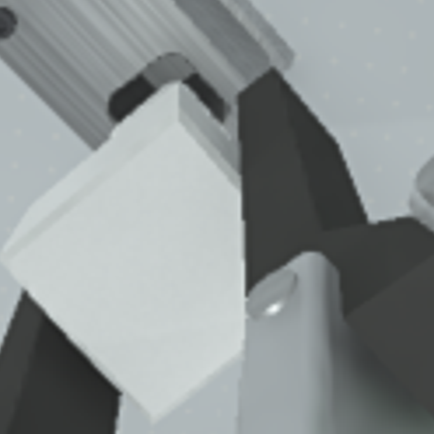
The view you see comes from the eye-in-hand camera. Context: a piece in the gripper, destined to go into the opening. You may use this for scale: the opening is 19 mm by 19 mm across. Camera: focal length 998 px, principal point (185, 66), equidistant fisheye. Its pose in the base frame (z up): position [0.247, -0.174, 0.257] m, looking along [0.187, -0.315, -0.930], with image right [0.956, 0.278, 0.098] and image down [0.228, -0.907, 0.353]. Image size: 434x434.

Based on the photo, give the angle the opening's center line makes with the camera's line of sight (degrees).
27°
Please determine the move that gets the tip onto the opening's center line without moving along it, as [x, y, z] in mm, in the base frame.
[-1.0, 0.7, 0.0]
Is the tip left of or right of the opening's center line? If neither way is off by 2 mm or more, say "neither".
neither
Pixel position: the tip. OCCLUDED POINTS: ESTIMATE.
(172, 141)
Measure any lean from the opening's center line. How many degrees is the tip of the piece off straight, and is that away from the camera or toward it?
19°, away from the camera
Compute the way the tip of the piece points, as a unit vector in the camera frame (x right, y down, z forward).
[0.00, -0.09, 1.00]
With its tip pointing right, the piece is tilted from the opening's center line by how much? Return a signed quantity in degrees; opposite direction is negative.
1
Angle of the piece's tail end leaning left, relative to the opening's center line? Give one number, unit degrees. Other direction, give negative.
1
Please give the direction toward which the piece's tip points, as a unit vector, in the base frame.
[0.16, -0.23, -0.96]
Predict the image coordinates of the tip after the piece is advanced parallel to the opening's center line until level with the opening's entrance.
(171, 114)
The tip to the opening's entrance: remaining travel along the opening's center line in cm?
1.11 cm
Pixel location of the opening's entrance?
(167, 110)
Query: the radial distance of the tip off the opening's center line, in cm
0.12 cm
